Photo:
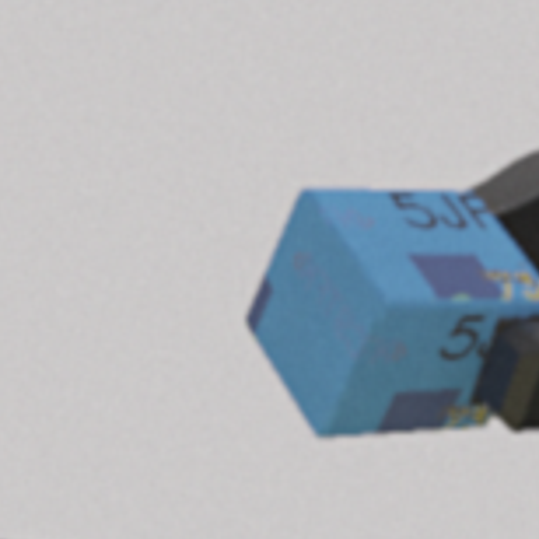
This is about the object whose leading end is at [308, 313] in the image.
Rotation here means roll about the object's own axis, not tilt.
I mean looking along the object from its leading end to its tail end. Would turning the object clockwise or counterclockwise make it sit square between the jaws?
Counterclockwise
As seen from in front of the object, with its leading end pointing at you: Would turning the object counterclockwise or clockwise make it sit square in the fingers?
Counterclockwise
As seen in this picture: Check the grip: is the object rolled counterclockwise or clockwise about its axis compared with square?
Clockwise
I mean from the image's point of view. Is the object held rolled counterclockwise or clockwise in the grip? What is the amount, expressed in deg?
12° clockwise
